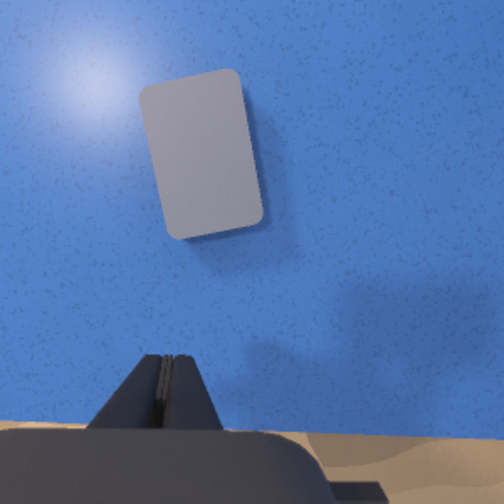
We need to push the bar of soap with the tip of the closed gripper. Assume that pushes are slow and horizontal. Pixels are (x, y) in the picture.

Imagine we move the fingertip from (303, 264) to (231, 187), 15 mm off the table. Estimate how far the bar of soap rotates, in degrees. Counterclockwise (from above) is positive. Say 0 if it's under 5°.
0
